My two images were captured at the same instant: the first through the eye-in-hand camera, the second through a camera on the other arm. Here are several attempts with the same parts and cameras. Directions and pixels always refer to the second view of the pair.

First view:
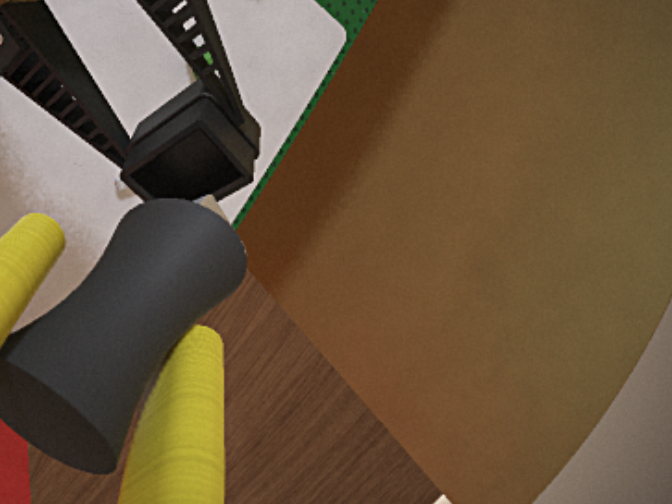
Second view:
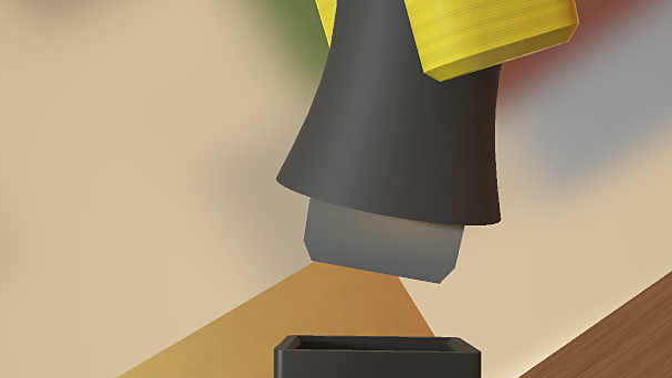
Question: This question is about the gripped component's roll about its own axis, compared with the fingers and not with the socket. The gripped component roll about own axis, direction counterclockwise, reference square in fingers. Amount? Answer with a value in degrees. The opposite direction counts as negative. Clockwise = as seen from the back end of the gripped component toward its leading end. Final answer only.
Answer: -16

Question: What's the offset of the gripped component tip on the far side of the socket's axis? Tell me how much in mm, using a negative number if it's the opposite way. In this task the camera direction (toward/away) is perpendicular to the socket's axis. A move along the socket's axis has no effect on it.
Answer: 9.0

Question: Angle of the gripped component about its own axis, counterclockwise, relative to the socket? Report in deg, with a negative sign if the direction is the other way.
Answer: -1

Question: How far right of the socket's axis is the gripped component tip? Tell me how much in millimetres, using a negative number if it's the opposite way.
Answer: 0.0

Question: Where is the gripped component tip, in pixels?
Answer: (376, 259)

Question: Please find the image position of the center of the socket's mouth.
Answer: (375, 343)

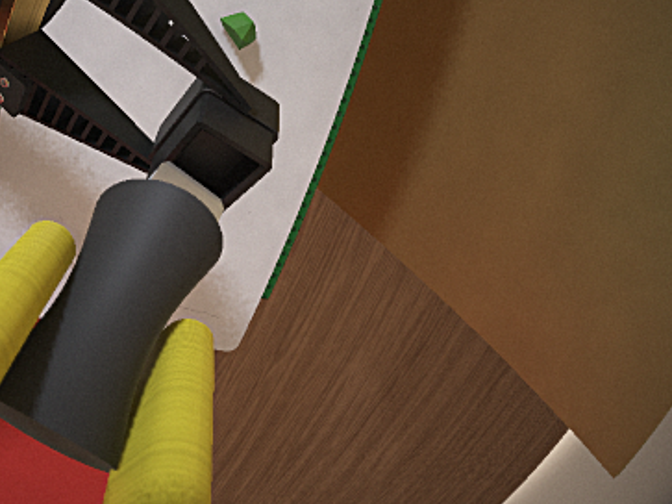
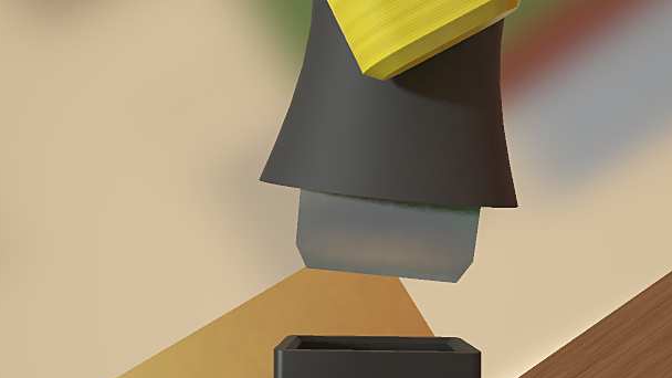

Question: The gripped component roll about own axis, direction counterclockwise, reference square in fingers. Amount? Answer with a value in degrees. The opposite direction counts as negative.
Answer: 1

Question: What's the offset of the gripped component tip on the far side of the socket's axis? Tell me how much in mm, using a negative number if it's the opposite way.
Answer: -7.2

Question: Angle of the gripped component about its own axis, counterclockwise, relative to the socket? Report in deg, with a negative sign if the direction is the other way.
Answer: 1

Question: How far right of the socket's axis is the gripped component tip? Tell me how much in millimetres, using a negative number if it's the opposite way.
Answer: 0.6

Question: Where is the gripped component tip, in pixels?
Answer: (379, 266)

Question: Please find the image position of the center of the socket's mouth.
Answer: (375, 343)

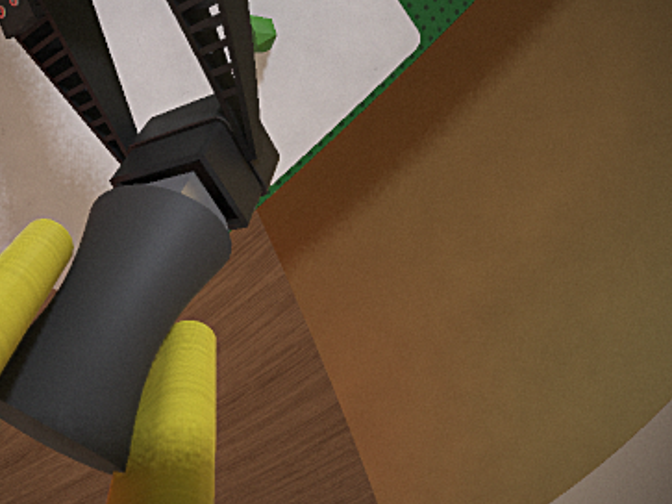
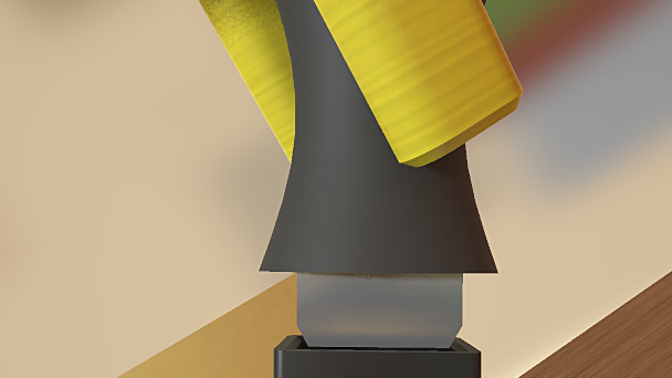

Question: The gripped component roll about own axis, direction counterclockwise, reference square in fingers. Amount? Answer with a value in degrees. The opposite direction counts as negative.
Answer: -24

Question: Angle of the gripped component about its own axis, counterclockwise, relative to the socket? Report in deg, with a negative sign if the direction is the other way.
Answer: 0

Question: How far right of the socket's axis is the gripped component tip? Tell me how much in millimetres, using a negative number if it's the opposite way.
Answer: 0.3

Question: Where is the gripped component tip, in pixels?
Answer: (377, 341)

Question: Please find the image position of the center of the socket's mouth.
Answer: (375, 343)
